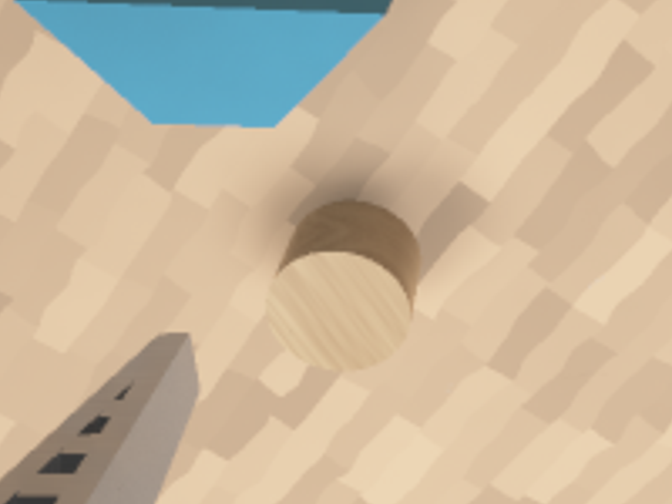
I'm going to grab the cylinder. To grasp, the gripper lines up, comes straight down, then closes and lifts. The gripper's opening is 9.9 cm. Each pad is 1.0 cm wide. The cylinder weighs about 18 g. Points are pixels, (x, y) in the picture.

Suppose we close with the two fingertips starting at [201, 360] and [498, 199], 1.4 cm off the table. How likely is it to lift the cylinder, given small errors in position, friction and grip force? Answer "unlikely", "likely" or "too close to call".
likely
